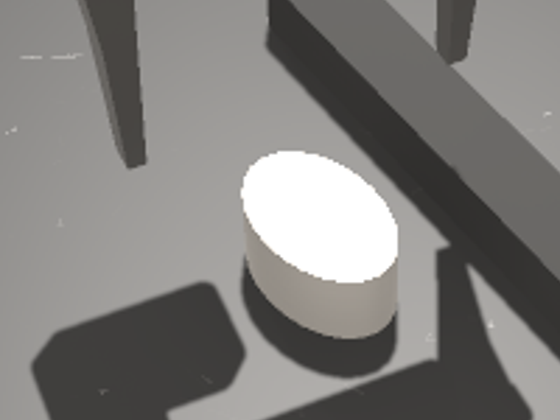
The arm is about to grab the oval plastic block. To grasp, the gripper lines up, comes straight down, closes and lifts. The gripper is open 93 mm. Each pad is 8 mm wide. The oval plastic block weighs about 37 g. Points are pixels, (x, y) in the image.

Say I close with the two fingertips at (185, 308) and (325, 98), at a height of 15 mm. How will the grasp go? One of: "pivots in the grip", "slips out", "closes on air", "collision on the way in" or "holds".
slips out
